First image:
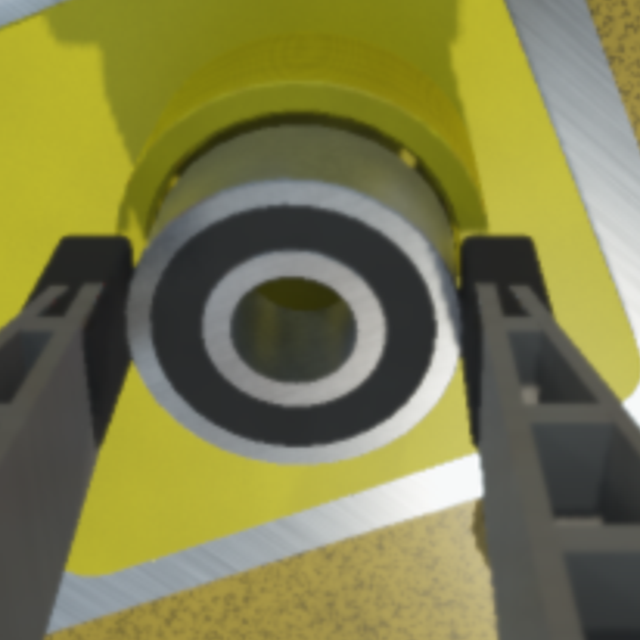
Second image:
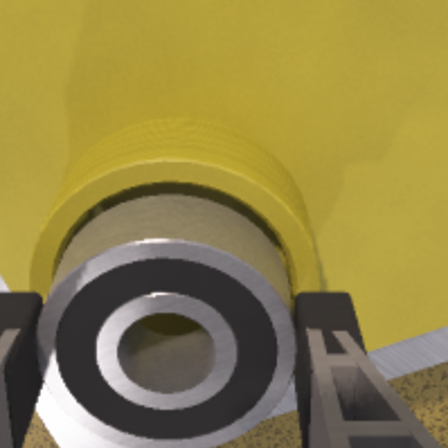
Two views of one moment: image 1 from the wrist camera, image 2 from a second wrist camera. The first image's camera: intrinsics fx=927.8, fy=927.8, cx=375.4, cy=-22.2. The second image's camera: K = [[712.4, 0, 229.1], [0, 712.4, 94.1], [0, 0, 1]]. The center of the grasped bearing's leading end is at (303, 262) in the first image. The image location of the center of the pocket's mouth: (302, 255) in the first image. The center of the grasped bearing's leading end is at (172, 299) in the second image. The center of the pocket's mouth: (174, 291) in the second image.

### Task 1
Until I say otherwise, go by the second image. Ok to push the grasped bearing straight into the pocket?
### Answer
Yes. It's lined up and straight, so push it straight in.
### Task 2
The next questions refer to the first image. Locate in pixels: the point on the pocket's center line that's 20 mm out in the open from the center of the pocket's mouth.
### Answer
(290, 351)
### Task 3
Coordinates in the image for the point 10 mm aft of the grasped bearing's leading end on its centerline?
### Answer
(296, 308)
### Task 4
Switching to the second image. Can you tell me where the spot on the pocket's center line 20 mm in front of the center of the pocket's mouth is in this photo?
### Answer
(165, 369)
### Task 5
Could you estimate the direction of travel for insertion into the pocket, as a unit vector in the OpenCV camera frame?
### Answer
[0.00, -0.34, 0.94]
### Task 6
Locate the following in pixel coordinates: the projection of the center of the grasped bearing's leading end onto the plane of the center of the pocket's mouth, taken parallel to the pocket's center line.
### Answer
(173, 292)
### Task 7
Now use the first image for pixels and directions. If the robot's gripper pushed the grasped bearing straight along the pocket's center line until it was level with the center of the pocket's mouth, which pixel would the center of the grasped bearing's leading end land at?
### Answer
(304, 254)
